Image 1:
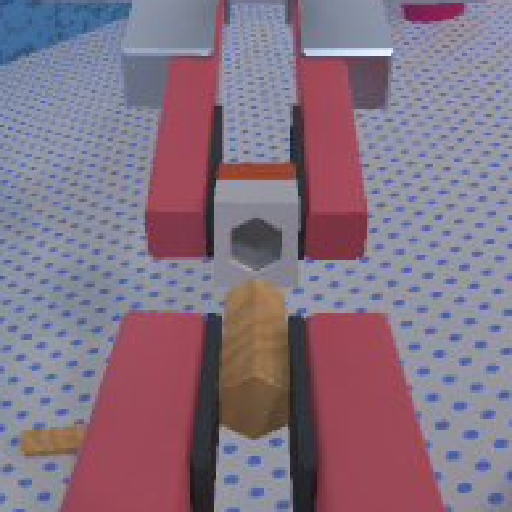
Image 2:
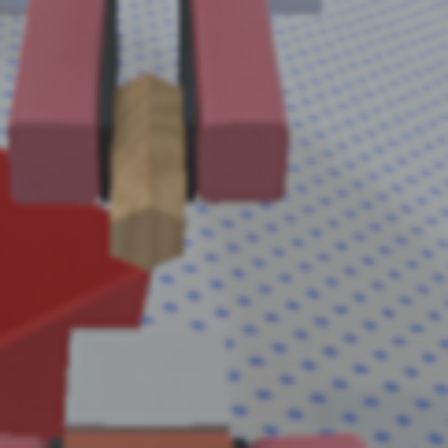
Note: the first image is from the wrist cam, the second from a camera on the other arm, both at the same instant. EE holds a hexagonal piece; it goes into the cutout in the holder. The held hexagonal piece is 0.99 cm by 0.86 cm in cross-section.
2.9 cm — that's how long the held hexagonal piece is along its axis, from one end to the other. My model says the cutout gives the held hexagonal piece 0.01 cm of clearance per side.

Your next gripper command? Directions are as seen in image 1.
It's lined up and straight, so push it straight in.
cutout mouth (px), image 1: (256, 245)
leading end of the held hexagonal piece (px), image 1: (255, 305)
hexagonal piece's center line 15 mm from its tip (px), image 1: (254, 353)
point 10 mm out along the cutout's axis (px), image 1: (255, 268)
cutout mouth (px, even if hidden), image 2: (148, 388)
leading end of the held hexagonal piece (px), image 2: (148, 239)
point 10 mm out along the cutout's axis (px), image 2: (148, 321)
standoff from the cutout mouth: 23.9 mm
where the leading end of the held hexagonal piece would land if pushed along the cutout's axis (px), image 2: (148, 388)
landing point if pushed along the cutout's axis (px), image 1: (255, 246)
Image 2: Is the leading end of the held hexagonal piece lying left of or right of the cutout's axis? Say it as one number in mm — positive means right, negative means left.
0.0
